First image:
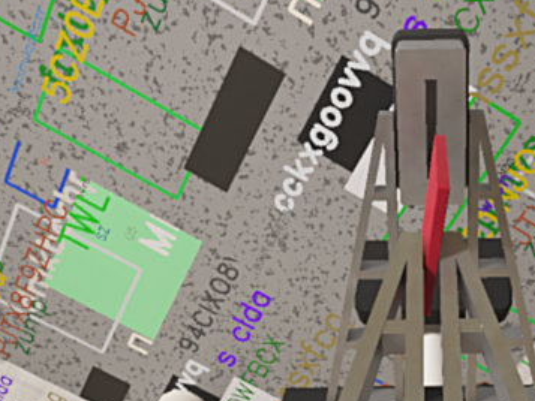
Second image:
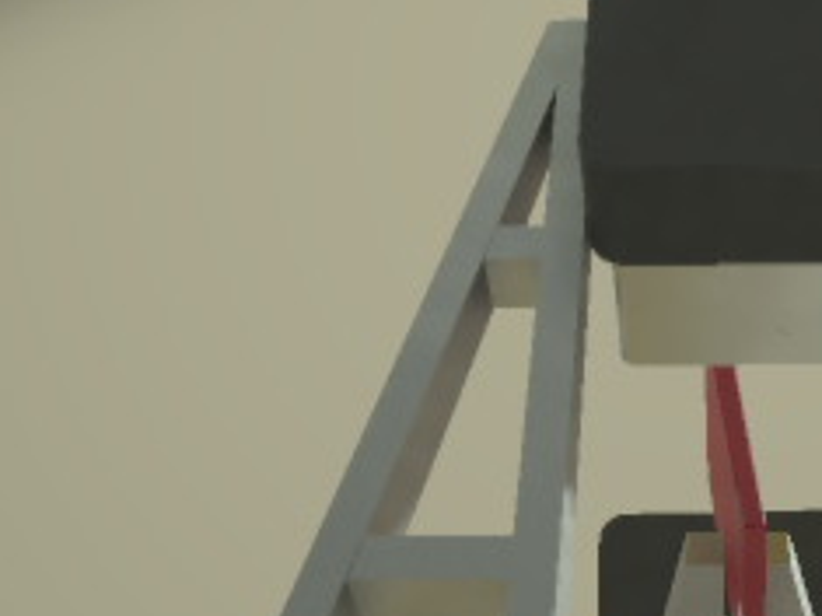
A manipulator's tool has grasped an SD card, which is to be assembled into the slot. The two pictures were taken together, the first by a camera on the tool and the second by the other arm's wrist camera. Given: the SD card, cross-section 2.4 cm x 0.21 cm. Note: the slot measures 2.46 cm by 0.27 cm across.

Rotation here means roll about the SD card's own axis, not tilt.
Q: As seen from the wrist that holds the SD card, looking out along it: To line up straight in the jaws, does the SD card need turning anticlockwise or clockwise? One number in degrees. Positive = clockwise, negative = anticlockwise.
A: -9
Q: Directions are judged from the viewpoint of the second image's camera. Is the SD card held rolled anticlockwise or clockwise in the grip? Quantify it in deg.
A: Anticlockwise, 9°
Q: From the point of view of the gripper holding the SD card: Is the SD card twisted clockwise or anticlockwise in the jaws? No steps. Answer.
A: Clockwise
